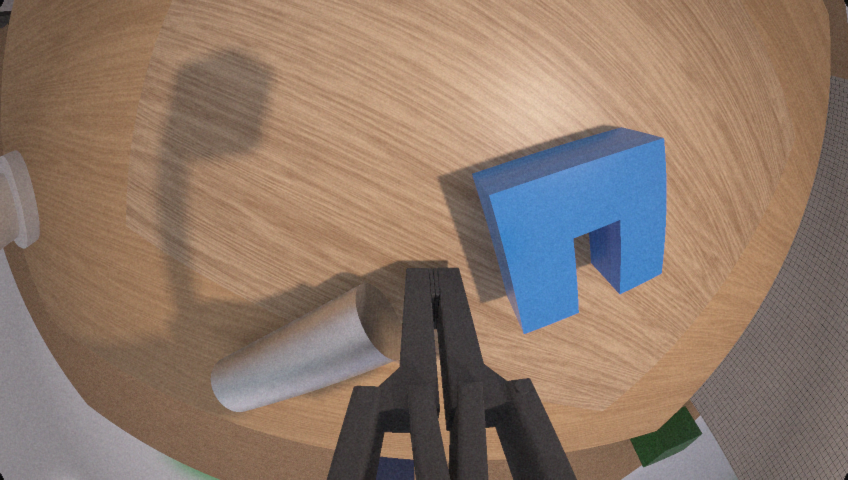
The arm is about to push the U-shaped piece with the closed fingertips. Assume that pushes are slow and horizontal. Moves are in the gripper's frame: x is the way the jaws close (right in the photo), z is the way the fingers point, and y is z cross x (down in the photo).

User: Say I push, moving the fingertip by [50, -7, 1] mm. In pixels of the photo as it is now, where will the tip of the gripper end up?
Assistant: [543, 269]

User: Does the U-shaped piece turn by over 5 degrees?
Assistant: Yes.

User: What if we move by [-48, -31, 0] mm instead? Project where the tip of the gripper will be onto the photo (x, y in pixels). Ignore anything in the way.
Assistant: [307, 226]

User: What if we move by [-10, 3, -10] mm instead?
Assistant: [407, 307]
